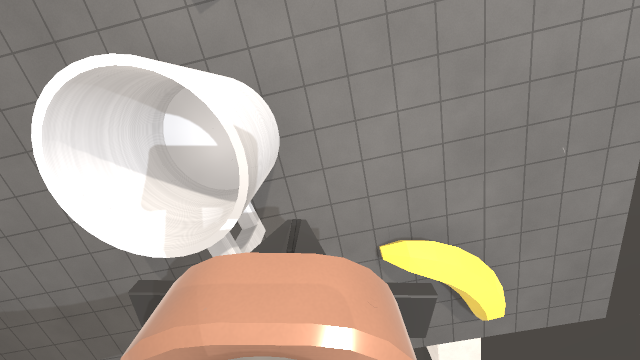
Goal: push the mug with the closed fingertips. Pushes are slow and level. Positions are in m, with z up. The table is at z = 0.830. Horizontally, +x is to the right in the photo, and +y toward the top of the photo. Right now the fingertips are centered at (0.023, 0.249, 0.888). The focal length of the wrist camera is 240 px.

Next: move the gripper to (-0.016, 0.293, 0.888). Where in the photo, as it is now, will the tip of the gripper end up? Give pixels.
(208, 147)

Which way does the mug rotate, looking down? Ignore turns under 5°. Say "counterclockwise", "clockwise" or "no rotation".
counterclockwise

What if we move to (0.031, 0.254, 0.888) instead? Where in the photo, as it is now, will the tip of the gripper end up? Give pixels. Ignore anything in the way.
(312, 222)

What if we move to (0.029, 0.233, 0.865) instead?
(310, 234)

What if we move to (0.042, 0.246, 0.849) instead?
(329, 205)

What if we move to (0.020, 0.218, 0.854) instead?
(297, 245)

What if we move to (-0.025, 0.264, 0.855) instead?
(223, 182)

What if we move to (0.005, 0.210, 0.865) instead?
(274, 265)

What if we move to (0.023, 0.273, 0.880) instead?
(296, 183)
